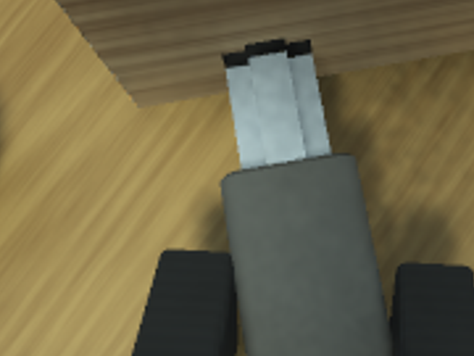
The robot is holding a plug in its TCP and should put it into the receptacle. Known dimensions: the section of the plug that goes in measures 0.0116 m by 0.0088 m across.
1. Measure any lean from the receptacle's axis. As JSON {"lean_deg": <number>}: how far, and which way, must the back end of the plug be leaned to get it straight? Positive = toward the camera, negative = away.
{"lean_deg": -5}

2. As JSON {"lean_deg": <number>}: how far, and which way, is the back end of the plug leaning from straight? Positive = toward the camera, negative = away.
{"lean_deg": 5}
